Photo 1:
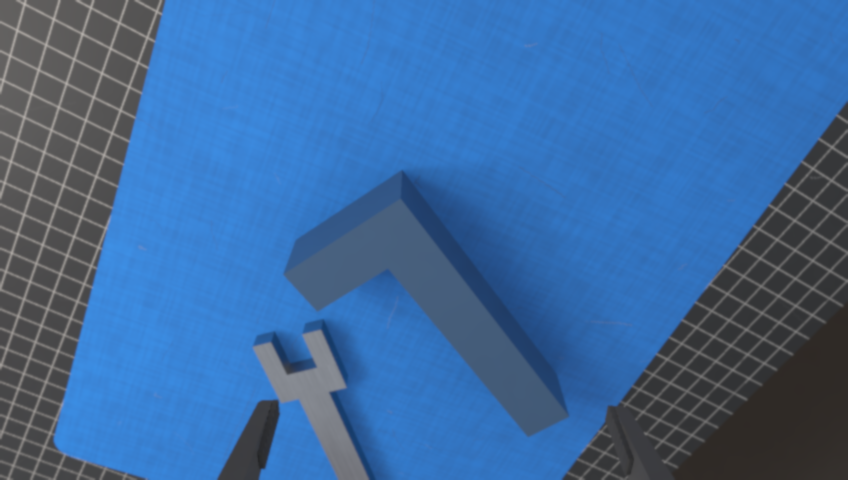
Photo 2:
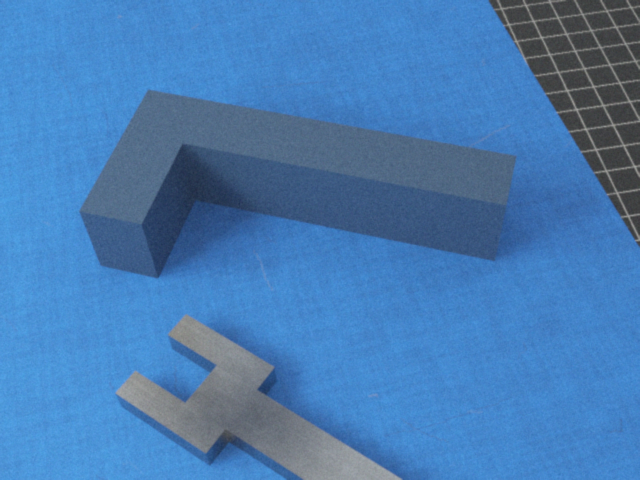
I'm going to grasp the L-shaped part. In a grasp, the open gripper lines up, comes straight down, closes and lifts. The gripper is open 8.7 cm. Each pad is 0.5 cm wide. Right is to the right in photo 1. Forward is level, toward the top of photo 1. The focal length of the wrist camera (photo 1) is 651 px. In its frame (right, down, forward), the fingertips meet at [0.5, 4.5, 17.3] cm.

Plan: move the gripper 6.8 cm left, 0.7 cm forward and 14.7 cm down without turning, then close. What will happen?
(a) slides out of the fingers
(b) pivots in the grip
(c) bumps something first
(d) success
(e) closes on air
c

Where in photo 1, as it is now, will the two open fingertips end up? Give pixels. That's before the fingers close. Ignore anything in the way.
[189, 177] and [379, 181]

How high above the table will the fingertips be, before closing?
1.1 cm

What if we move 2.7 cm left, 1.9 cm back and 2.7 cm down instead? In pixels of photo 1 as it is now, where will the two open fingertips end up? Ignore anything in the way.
[214, 394] and [490, 399]
